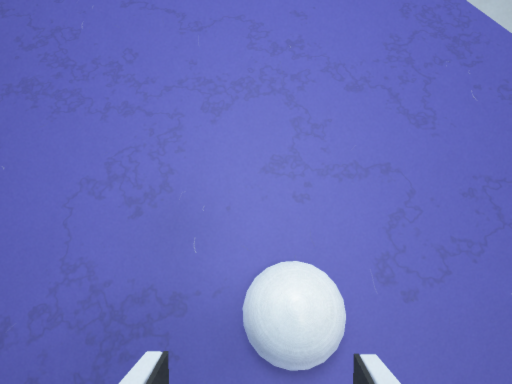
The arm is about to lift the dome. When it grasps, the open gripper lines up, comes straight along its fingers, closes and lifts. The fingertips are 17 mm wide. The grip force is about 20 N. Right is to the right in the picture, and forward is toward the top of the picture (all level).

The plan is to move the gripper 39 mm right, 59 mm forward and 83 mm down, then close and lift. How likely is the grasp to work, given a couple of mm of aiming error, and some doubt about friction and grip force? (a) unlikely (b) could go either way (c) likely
a
